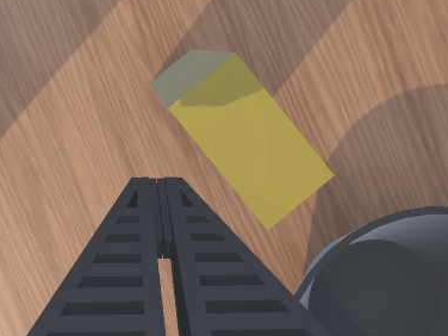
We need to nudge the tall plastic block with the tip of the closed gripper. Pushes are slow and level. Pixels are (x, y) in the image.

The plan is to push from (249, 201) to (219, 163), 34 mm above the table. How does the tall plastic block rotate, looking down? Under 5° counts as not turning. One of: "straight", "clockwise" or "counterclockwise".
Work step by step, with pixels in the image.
In the image, it goes mostly up.
The center of mass is at (219, 118). Projected to the push's height, it's at (211, 112).
The push's line passes left of the center of mass.
Pushing up, left of the center of mass, turns it clockwise.
Answer: clockwise
